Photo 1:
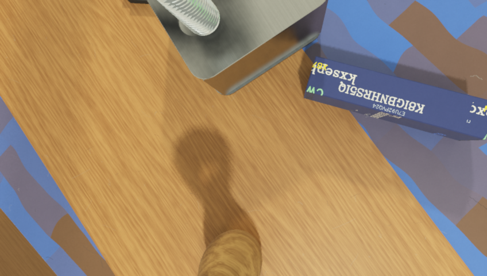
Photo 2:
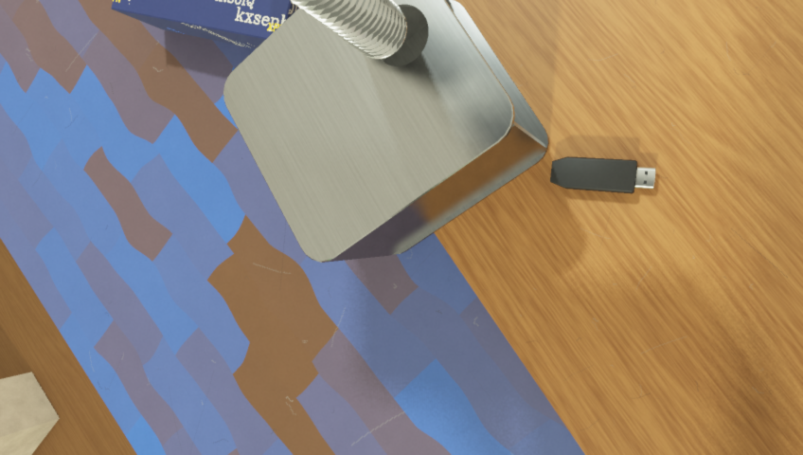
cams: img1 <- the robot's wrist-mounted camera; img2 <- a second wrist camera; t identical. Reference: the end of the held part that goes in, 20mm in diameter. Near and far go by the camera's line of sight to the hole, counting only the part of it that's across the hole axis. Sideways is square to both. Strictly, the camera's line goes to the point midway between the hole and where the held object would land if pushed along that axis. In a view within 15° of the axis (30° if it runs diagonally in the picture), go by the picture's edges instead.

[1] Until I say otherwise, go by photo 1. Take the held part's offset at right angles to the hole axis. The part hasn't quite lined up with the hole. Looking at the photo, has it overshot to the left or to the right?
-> It has overshot to the right.
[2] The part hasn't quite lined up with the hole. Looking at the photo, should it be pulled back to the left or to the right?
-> It should be pulled back to the left.
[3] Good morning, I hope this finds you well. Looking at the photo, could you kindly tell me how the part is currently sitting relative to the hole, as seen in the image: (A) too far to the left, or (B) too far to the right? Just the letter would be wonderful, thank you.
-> B
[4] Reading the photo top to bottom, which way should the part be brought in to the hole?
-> Toward the top
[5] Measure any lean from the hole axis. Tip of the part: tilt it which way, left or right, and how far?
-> 3° to the left
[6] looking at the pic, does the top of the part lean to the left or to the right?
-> left
